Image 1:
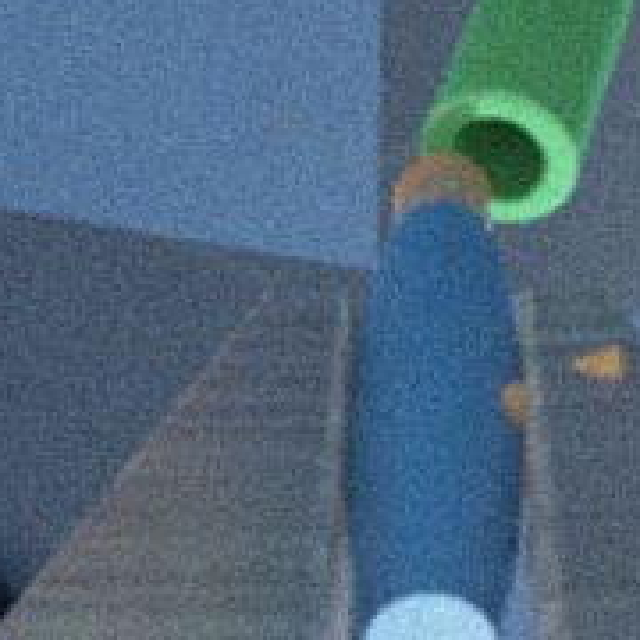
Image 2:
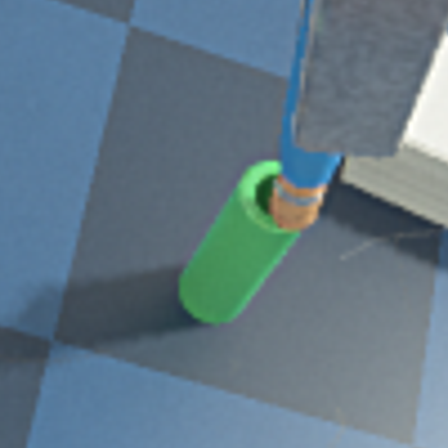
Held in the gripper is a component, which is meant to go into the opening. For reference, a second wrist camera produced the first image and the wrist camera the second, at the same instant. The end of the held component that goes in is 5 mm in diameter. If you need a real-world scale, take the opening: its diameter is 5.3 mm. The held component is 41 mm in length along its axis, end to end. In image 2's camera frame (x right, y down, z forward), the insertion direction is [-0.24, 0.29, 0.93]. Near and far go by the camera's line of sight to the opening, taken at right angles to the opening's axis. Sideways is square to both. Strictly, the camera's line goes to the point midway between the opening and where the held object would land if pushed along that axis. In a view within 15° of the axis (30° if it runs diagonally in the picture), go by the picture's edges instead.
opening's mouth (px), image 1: (496, 160)
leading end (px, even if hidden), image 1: (443, 183)
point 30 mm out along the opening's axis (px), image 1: (352, 547)
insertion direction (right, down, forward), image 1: [0.23, -0.54, 0.81]
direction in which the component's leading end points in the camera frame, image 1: [0.01, -0.40, 0.92]
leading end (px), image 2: (290, 218)
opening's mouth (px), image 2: (278, 195)
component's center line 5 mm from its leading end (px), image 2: (300, 185)
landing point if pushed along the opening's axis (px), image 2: (288, 221)
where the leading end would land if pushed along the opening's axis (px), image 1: (445, 176)
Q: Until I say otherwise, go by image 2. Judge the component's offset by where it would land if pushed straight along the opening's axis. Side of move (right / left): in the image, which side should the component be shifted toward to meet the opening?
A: Left
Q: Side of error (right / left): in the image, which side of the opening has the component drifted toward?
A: Right
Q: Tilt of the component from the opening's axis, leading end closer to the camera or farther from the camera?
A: closer
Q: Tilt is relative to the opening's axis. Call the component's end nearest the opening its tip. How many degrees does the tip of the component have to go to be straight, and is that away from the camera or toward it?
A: 7.7°, away from the camera
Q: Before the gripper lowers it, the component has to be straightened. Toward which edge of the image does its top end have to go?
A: Right
